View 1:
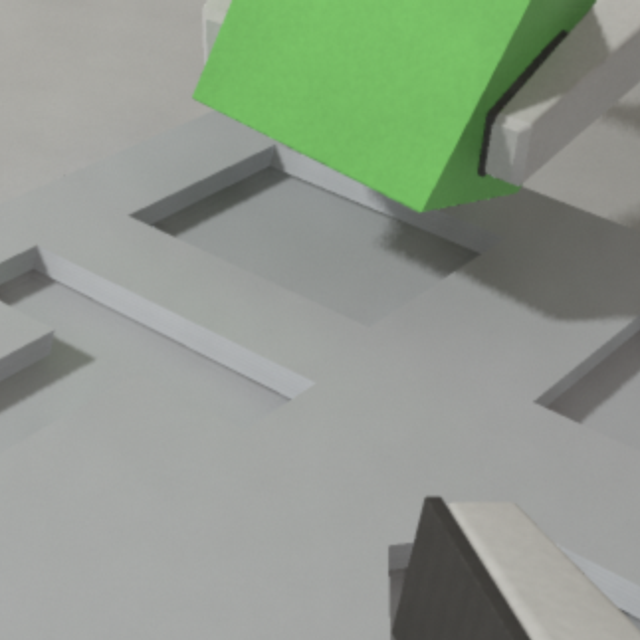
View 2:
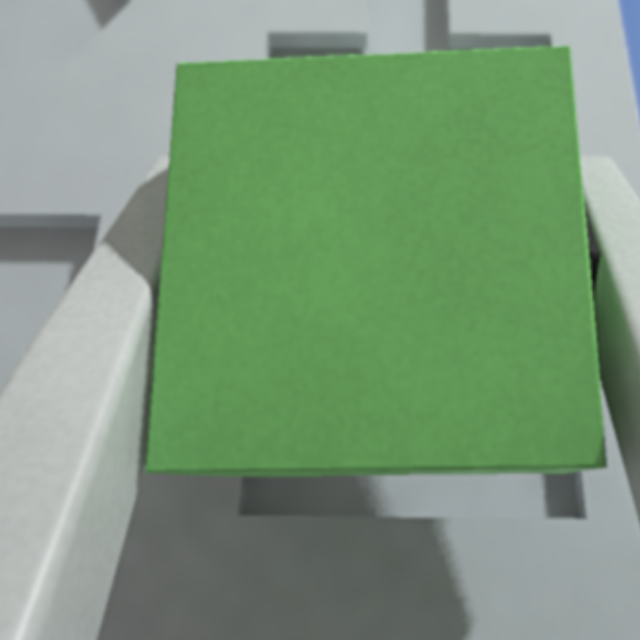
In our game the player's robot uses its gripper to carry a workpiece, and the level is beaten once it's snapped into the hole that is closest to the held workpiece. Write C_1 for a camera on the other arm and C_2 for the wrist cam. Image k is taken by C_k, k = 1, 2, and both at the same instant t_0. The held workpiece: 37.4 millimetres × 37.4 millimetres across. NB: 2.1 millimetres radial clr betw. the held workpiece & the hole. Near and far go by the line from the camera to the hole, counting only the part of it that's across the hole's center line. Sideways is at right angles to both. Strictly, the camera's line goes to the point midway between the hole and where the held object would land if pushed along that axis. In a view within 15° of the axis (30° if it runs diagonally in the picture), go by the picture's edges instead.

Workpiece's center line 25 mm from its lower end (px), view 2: (374, 256)
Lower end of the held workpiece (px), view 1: (357, 147)
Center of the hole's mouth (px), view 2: (411, 351)

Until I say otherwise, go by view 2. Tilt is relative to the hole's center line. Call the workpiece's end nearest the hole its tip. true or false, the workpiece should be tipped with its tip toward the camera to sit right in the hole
true

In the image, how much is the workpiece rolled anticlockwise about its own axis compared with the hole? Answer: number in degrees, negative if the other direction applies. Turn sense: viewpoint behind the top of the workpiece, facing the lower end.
1
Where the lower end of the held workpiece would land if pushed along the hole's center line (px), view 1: (332, 232)

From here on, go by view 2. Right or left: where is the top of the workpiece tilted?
left

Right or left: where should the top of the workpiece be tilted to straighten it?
right
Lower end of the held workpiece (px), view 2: (393, 308)
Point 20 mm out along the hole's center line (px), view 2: (415, 285)
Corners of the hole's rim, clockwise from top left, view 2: (266, 214), (554, 216), (586, 518), (238, 515)
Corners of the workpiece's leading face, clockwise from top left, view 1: (191, 98), (306, 93), (517, 194), (420, 213)
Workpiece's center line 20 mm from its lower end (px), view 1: (422, 11)

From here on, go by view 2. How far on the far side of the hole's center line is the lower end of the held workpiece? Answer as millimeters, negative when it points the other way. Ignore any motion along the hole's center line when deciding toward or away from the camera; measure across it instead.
-0.2
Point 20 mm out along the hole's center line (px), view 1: (354, 101)
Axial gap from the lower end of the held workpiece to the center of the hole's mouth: 13.8 mm
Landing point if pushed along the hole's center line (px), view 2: (392, 352)
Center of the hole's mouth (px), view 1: (317, 226)
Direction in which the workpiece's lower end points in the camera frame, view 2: [0.08, 0.33, 0.94]
